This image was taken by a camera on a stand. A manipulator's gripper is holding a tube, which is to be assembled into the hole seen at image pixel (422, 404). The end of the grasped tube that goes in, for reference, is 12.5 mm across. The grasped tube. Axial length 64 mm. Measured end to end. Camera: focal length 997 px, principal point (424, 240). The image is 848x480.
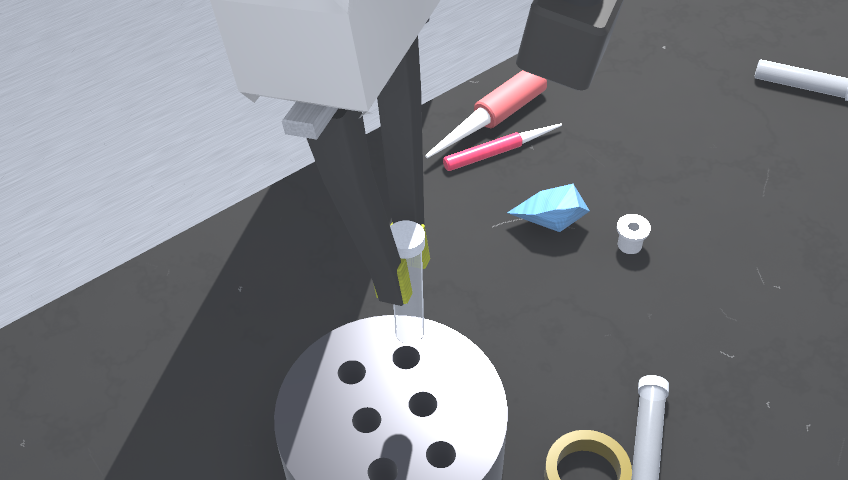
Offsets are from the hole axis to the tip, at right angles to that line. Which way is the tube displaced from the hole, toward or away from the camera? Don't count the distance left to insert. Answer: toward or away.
away
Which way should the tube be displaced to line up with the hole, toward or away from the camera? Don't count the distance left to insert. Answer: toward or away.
toward
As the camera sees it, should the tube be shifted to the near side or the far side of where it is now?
the near side
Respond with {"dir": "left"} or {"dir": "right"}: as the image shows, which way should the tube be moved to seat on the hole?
{"dir": "right"}
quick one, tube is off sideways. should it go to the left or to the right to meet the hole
to the right
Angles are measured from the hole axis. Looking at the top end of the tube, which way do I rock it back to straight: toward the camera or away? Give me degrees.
Toward the camera, 2°
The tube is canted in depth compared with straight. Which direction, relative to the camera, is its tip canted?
Toward the camera
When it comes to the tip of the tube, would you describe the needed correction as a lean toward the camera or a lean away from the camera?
Away
